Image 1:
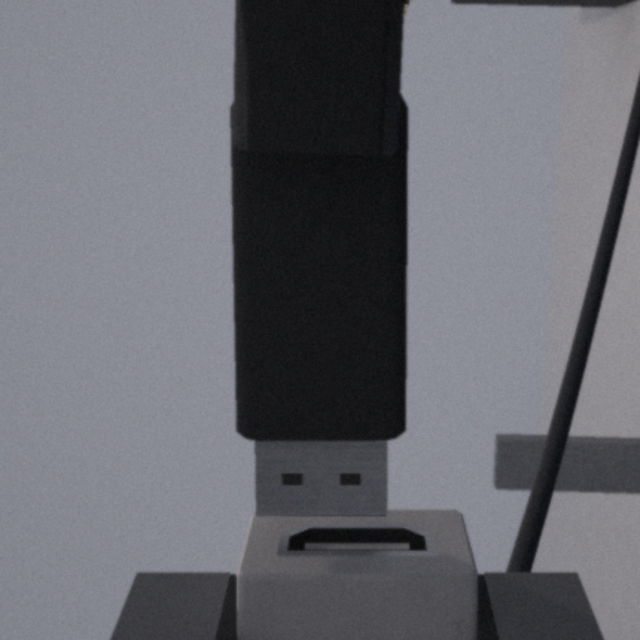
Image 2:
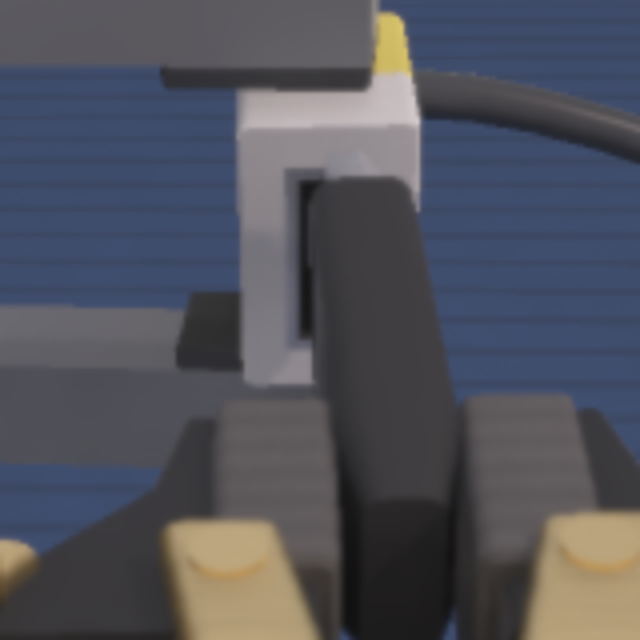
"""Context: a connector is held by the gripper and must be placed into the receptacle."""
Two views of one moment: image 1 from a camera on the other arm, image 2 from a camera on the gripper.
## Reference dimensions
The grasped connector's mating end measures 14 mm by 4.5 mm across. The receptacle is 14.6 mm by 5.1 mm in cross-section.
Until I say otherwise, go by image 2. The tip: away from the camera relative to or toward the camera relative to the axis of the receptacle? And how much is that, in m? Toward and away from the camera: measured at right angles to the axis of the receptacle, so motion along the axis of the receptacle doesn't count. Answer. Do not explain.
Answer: 0.0036 m toward
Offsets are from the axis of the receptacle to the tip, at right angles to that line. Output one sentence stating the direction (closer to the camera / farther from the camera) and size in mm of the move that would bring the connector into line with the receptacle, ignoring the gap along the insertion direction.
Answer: Move it 3.6 mm farther from the camera.
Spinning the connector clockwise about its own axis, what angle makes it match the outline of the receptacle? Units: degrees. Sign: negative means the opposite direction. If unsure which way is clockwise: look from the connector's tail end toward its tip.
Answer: 0.1
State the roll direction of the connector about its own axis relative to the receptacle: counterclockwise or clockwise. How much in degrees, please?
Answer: 0.1 deg counterclockwise
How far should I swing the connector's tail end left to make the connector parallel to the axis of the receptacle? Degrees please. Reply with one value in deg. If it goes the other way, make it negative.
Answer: 1.2
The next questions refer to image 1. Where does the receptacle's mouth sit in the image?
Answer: (357, 539)
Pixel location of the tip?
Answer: (322, 508)
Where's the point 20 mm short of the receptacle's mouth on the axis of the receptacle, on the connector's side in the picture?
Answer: (357, 358)
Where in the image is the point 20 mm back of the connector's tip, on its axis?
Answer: (321, 329)
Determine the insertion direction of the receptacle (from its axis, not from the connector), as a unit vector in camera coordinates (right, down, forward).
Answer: [0.00, 0.99, 0.15]
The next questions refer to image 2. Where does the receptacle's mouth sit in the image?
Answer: (328, 260)
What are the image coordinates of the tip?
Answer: (353, 231)
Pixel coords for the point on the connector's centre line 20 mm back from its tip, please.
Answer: (370, 350)
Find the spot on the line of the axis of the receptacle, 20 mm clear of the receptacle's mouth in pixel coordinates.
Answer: (336, 379)
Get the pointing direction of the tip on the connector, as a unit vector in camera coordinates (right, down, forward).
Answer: [0.00, -0.60, 0.80]
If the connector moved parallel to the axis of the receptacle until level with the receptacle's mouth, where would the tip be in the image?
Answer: (352, 217)
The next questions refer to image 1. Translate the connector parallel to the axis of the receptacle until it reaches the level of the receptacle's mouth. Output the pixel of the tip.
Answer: (322, 530)
